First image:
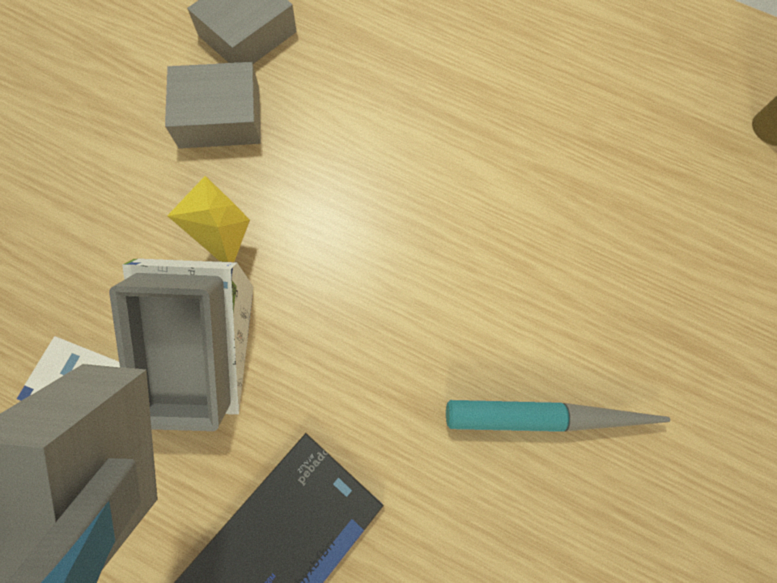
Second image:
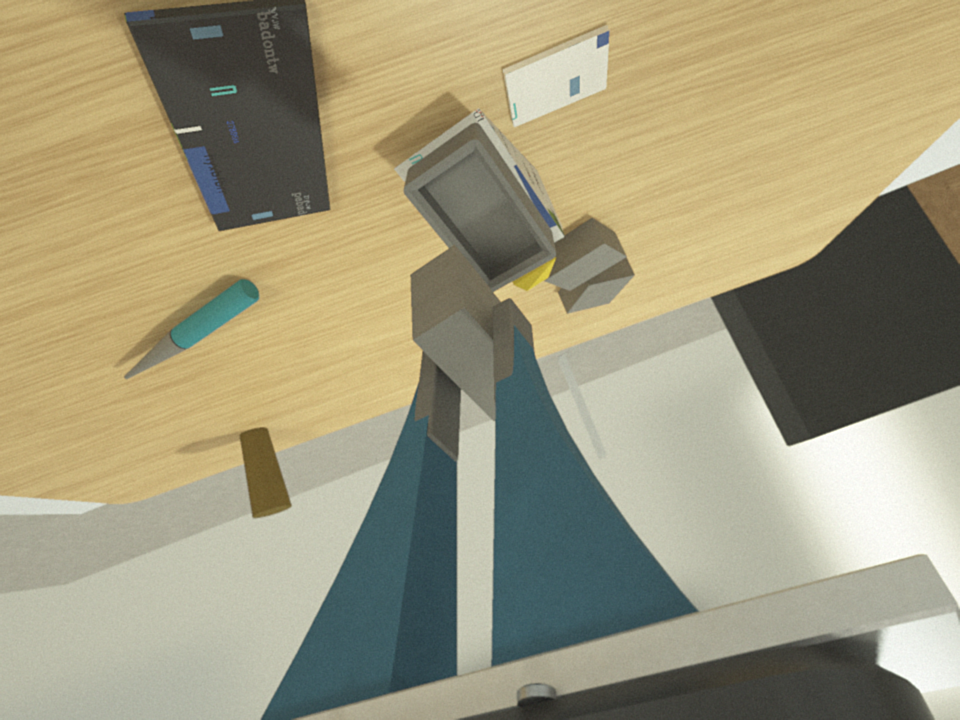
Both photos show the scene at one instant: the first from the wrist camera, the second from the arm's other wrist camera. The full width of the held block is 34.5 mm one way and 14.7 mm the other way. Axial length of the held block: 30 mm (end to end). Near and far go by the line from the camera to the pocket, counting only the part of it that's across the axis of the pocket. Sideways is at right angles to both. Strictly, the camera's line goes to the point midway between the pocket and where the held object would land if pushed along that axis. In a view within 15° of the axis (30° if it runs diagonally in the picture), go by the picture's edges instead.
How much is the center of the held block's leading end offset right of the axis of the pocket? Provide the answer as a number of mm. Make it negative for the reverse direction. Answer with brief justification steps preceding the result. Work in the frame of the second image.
Leading end at (468, 302), pocket at (482, 223)
Gap along the axis ≈ 38.4 mm
Pushed straight in, it lands at (470, 234)
Its miss has a component of 11.6 px left
Scale that way ≈ 3.04 px/mm
Offset = 11.6 / 3.04 = 3.8 mm
=> -3.8

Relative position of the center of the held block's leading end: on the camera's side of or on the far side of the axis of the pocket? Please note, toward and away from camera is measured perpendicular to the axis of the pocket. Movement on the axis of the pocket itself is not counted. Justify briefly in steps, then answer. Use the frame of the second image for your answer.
The second image: leading end at (468, 302), pocket at (482, 223)
The first image: leading end at (122, 434), pocket at (166, 362)
Let g be the gap along the axis, d the offset away from the second image's camera, and s the offset to the right in the second image
s ≈ -3.8 mm
In the second image it looks 21.5 mm out along the axis: 0.47 g + 0.88 d + 0.02 s = 21.5
In the first image it looks 18.3 mm out along the axis: 0.57 g - 0.82 d + 0.08 s = 18.3
Solving: g = 38.4 mm, d = 4.0 mm
=> far side

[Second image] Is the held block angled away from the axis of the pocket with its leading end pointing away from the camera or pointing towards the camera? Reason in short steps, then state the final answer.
Leading end at (468, 302)
20 mm back along its center line: (476, 345)
If it were straight, that would be at (467, 347)
The difference has a component of 2.0 px towards the camera
At about 3.0 px/mm, that's 2.0 / 3.0 = 0.7 mm
Its back end leans asin(0.7 / 20) = 2° that way, so its leading end points away from the camera
=> away

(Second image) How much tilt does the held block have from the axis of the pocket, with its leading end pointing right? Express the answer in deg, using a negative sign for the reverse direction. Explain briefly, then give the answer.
Leading end at (468, 302)
20 mm back along its center line: (476, 345)
If it were straight, that would be at (467, 347)
The difference has a component of 8.6 px right
At about 3.9 px/mm, that's 8.6 / 3.9 = 2.2 mm
Its back end leans asin(2.2 / 20) = 6° that way, so its leading end points left
=> -6

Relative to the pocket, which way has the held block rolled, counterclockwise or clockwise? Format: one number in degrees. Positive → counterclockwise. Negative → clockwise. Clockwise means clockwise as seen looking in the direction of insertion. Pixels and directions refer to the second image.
-1
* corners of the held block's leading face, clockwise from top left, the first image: (83, 363), (146, 369), (158, 499), (100, 492)
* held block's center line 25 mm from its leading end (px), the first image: (38, 510)
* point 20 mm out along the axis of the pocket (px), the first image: (136, 396)
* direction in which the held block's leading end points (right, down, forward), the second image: [-0.10, -0.63, 0.77]
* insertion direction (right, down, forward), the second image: [0.01, -0.66, 0.75]
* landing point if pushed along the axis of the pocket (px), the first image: (184, 360)

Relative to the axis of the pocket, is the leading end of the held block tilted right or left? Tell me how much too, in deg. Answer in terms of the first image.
right, 6°

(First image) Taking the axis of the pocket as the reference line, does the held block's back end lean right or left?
left
